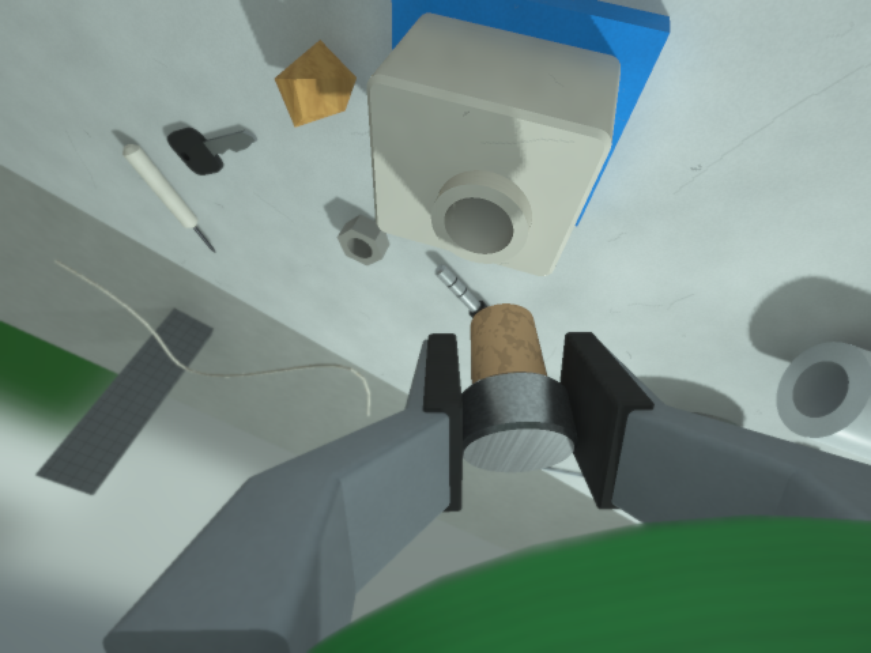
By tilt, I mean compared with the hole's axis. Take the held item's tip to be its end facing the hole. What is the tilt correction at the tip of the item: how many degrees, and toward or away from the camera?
7° toward the camera
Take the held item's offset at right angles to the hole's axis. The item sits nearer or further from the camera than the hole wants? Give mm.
Further, 12.9 mm.
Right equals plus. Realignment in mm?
-13.1 mm
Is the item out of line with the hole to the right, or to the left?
right
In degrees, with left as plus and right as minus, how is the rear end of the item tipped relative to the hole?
-17°
